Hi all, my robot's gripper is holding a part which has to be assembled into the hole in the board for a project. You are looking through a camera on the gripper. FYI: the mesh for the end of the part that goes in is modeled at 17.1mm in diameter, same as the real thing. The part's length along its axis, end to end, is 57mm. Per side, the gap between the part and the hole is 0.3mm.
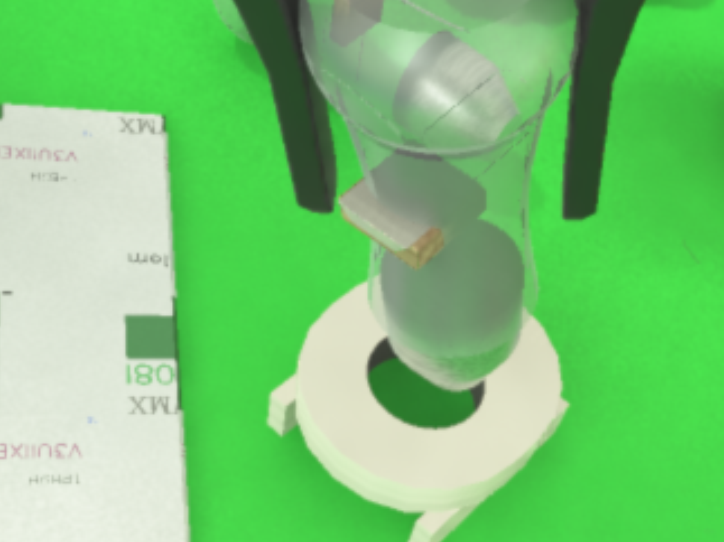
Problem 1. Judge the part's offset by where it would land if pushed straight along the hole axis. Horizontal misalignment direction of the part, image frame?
right
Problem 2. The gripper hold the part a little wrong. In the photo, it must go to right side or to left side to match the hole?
Left side
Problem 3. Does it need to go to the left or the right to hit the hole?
left
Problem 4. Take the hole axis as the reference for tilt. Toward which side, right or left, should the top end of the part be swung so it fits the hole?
right
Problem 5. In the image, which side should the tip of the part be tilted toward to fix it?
Left
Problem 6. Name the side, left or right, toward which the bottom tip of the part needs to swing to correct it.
left
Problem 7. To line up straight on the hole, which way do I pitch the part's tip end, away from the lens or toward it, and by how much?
Toward the lens, 4.4°
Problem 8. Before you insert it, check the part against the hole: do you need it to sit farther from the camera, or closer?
Farther
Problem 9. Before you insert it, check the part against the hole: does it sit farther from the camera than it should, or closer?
Closer
